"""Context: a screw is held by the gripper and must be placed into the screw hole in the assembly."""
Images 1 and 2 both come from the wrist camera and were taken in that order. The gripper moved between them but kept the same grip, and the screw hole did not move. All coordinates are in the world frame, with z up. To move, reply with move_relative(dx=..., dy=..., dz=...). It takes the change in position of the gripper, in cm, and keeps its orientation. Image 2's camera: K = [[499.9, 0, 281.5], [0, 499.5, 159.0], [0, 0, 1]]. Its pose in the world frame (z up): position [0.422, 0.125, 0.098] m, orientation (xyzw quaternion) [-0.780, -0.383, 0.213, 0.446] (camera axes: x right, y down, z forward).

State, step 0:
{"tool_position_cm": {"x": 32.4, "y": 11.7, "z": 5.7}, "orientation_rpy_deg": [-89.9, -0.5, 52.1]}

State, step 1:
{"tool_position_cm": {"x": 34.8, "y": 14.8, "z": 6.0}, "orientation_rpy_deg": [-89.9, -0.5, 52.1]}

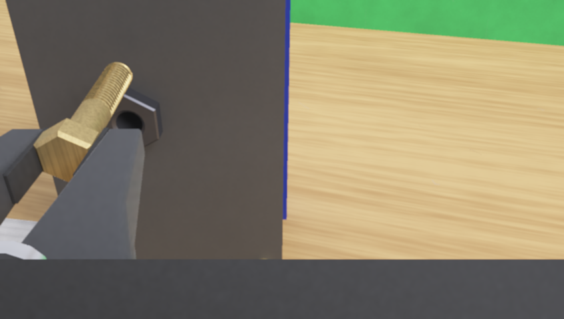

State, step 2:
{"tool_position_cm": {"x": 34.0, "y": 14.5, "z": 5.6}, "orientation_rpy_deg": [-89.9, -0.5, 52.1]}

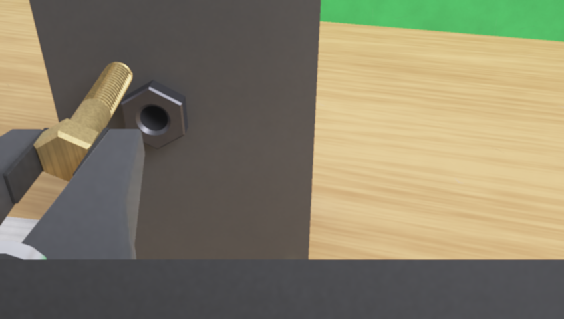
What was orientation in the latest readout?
[-89.9, -0.5, 52.1]

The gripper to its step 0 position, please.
move_relative(dx=-1.6, dy=-2.8, dz=0.1)
